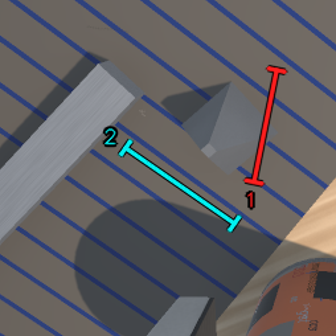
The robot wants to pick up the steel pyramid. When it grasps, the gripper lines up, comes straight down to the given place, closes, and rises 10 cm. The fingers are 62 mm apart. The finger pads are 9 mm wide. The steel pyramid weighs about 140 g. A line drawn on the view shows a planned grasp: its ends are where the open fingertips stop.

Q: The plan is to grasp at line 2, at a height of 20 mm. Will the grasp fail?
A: Yes
